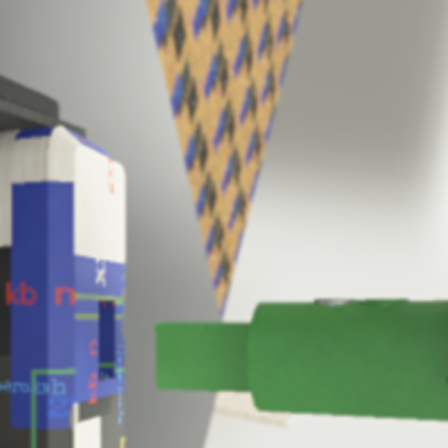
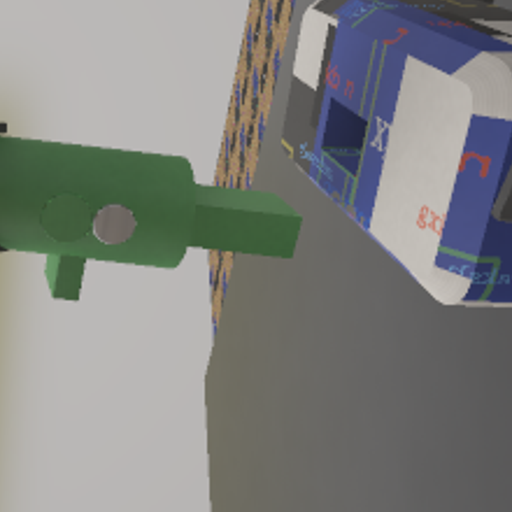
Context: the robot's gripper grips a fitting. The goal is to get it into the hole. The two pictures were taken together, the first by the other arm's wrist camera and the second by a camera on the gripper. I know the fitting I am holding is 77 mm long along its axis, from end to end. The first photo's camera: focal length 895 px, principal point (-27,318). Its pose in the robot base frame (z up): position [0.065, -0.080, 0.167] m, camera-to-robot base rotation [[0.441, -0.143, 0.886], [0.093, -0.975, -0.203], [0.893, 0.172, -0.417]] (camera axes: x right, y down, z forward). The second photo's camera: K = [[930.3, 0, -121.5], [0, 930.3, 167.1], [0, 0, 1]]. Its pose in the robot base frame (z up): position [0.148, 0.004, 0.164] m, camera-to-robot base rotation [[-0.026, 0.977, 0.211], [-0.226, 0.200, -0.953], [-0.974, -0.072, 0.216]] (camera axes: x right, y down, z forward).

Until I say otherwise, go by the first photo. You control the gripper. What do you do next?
Swing the fitting's tail end 5 degrees away from the camera, pivoting on its tip. Turn it 4 degrees clockwise, as seen from its tail end. Shift the fitting 1.7 mm up in the image and 11.5 mm toward the camera. Then push it straight in.
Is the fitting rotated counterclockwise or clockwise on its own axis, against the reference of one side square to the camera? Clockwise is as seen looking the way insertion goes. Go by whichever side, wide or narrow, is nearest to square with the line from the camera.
counterclockwise
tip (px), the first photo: (162,354)
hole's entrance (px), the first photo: (107,340)
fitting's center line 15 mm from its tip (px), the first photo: (284,357)
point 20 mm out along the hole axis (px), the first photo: (286,342)
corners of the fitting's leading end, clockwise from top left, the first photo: (154,325), (167,322), (168,382), (156,387)
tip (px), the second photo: (284,225)
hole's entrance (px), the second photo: (343,135)
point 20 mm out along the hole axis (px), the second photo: (152,129)
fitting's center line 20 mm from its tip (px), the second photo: (107,204)
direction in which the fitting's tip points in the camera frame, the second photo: [0.99, 0.12, -0.02]
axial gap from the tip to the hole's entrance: 3.5 mm
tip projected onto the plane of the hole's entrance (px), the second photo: (316,226)
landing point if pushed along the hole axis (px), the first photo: (134,354)
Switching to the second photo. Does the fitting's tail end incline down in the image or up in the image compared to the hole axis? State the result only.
up
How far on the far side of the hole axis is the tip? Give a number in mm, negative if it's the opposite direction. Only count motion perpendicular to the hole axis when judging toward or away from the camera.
5.9
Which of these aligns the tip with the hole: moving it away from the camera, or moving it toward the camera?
toward
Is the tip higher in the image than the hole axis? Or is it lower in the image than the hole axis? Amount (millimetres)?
10.0 mm lower
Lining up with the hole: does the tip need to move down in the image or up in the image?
up
